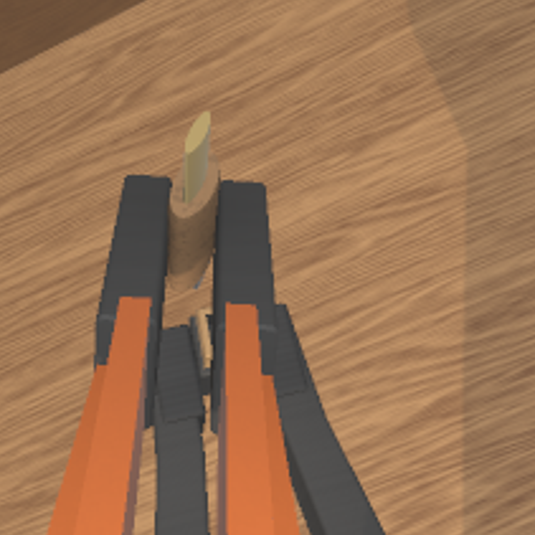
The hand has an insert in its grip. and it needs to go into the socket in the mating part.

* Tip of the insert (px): x=190, y=270
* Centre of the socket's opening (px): x=224, y=328
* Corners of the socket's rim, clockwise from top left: x=205, y=314, x=236, y=309, x=242, y=342, x=211, y=347
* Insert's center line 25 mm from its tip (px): x=193, y=218
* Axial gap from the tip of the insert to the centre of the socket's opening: 24.1 mm
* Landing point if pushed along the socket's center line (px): x=187, y=312
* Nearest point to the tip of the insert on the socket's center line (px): x=229, y=287
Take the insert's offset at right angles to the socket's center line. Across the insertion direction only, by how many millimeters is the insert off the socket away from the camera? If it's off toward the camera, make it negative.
+2.5 mm
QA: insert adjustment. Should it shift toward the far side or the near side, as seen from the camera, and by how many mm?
Near side, 2.5 mm
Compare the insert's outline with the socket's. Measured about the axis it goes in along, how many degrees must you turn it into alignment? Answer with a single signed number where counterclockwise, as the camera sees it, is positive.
+35 degrees
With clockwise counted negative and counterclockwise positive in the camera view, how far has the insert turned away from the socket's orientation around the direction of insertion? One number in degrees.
-35°
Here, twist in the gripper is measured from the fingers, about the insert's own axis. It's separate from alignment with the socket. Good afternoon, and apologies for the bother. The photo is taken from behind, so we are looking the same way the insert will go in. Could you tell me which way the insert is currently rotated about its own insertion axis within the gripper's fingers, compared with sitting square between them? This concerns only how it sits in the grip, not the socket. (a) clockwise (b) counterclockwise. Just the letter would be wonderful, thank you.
a
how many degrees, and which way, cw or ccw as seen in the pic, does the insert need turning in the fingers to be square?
22° ccw
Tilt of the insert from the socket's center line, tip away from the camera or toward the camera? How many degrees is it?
0 deg
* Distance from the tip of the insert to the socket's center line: 9.2 mm
